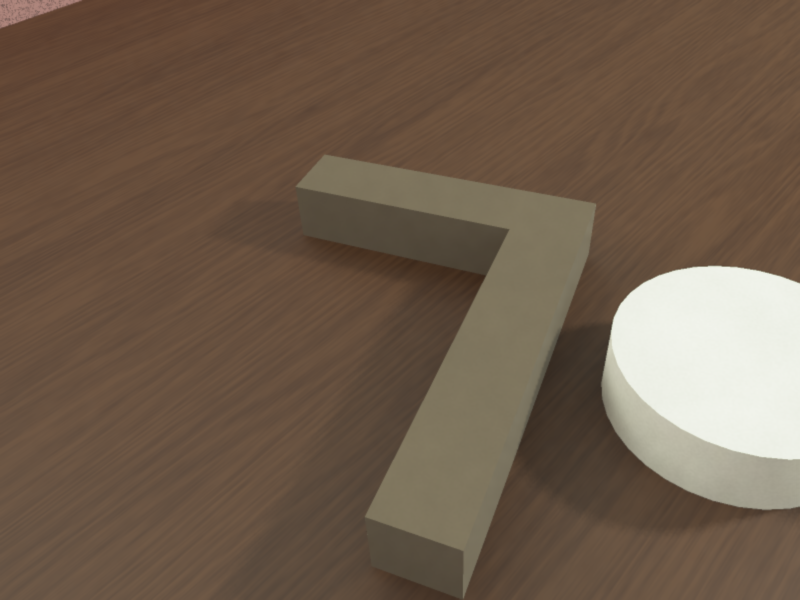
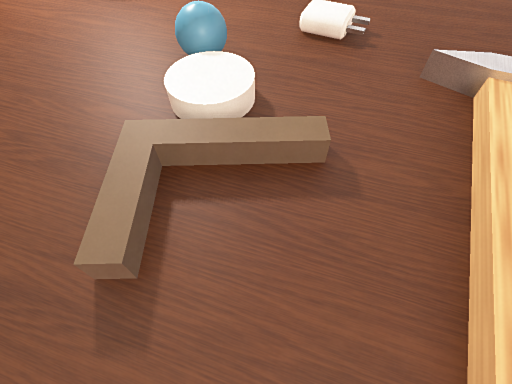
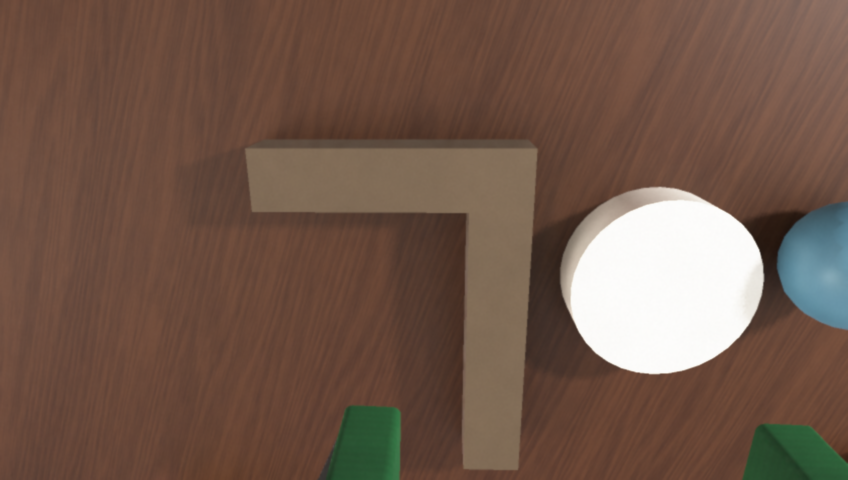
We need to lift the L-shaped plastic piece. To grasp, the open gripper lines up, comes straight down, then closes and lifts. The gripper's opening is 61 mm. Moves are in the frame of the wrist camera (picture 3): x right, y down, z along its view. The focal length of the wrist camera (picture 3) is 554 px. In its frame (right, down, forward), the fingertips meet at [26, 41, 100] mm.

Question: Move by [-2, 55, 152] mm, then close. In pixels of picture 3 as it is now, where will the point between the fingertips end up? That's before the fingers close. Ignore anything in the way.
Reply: [477, 452]

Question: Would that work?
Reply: Yes.

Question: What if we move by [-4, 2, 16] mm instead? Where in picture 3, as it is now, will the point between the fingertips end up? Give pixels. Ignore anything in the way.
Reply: [530, 445]

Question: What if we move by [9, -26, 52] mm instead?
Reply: [554, 294]

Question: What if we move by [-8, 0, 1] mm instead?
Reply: [522, 466]

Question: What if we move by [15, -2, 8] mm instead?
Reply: [637, 441]

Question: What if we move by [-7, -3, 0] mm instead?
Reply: [532, 450]

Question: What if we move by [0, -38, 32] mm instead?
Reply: [534, 252]

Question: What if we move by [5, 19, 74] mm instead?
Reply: [523, 431]
